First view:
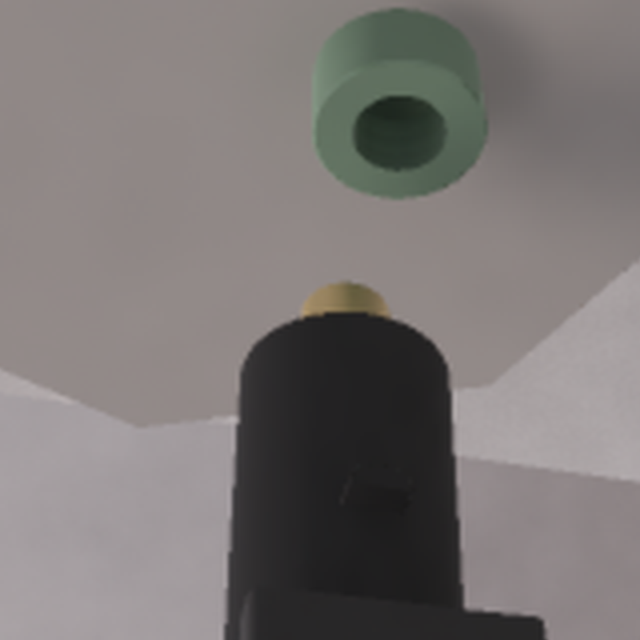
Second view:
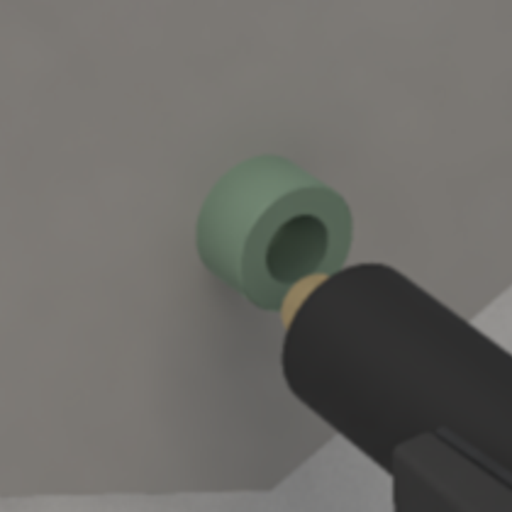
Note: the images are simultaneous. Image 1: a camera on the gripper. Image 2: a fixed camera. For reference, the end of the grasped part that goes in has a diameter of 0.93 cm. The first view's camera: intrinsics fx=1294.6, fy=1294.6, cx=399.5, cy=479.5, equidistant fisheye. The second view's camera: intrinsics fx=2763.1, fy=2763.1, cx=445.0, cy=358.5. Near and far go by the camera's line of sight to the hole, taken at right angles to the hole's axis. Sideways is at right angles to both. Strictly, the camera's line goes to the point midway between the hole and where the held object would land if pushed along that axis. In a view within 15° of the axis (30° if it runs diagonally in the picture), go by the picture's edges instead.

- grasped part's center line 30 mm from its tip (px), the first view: (344, 549)

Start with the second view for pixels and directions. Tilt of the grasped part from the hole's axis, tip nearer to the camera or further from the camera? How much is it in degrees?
further, 1 degree
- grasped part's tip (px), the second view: (309, 304)
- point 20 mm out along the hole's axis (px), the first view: (406, 252)
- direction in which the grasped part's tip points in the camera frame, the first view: [-0.02, -0.81, 0.59]
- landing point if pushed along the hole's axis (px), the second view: (232, 249)
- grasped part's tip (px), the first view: (345, 311)
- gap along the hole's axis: 18.8 mm
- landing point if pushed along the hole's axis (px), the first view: (344, 199)
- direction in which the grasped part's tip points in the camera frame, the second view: [-0.57, -0.43, 0.70]
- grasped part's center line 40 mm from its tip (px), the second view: (484, 441)
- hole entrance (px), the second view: (297, 249)

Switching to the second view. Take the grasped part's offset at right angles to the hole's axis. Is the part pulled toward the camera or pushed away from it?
pulled

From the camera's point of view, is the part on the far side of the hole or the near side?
The near side
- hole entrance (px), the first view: (399, 134)
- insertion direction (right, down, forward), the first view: [-0.03, -0.79, 0.62]

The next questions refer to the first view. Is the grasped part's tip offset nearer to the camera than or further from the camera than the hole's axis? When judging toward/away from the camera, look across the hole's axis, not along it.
further

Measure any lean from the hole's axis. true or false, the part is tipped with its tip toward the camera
true

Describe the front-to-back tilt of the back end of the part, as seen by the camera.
Leaning away from the camera
